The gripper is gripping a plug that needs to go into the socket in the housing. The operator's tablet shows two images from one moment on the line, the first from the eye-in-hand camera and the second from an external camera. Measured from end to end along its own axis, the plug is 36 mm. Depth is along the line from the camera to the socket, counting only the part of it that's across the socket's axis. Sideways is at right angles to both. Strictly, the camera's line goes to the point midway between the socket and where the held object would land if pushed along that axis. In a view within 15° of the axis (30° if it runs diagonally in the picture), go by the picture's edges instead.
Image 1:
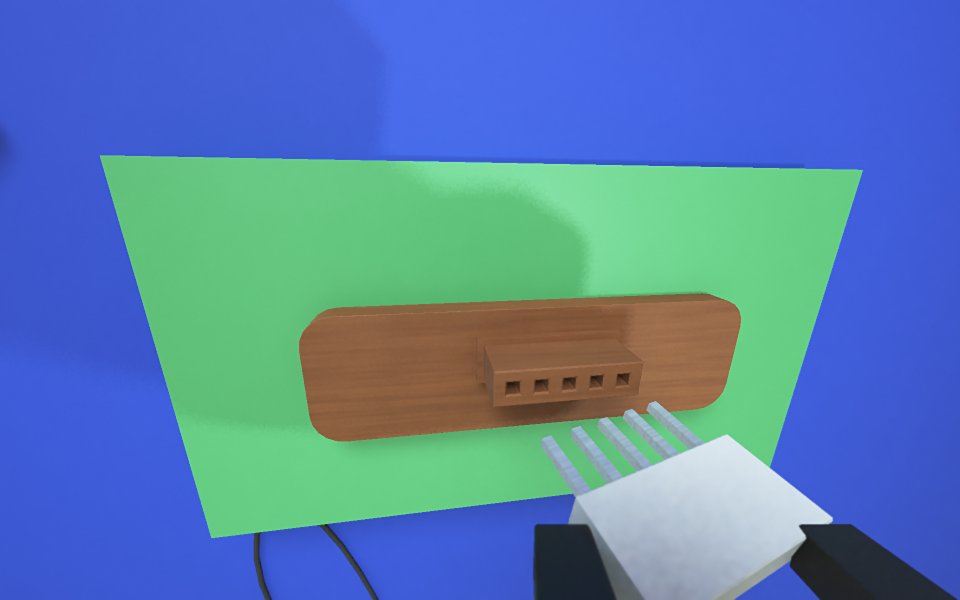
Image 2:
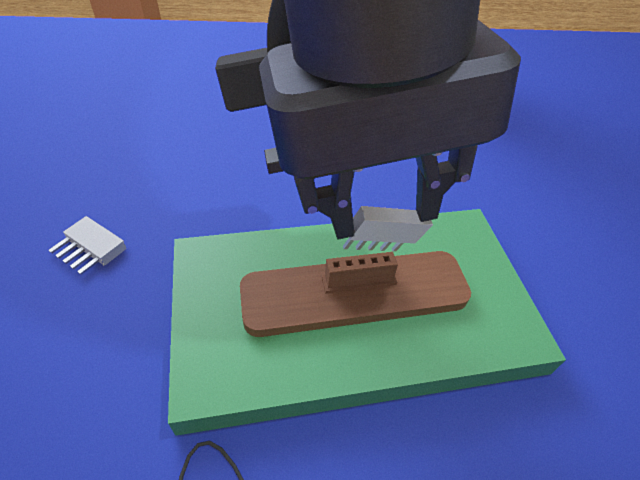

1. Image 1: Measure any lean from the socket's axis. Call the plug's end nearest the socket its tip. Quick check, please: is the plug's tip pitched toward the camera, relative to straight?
Yes
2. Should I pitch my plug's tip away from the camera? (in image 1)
Yes.
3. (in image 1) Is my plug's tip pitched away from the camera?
No.
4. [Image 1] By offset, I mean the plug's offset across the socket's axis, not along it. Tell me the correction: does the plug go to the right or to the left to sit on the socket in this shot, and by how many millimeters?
To the left, 0.8 millimeters
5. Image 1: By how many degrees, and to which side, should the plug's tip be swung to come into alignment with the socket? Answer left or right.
5.4 degrees, right
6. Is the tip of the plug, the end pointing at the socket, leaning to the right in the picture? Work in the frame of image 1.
No
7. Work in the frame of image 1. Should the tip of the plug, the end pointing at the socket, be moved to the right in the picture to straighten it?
Yes
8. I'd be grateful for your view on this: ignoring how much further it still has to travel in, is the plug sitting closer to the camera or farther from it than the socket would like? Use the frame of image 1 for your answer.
farther
